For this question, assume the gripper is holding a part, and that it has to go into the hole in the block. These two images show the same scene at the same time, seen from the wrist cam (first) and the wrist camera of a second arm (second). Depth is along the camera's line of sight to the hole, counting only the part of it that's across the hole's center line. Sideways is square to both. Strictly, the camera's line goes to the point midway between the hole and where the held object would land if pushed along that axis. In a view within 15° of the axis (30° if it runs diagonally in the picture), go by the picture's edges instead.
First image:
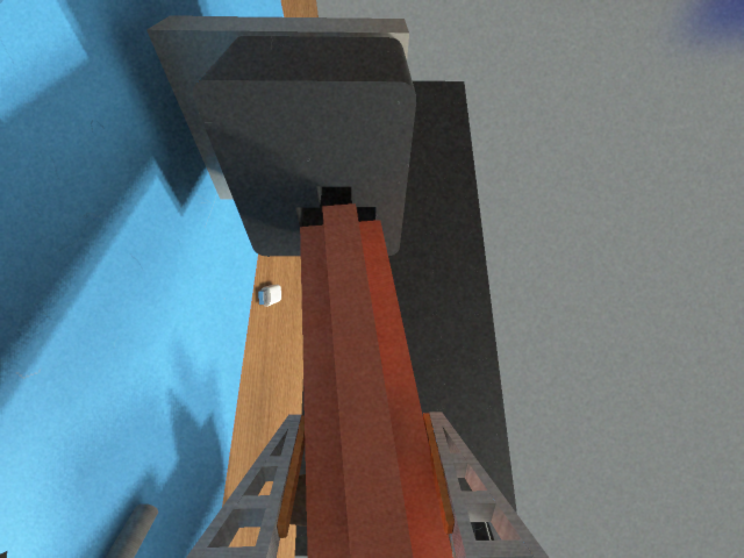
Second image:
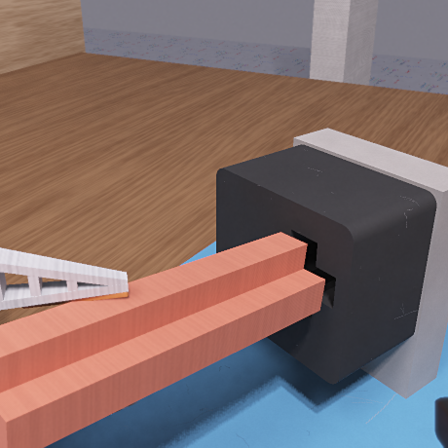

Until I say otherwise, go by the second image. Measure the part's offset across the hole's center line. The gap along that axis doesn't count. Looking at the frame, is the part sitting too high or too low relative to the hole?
Too high
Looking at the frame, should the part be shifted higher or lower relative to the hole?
Lower
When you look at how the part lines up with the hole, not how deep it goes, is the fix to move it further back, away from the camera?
Yes
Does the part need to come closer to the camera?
No.
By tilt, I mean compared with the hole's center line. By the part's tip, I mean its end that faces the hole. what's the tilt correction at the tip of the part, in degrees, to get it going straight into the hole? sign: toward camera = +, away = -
+9°
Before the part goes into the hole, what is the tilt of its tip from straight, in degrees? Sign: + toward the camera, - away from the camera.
-9°
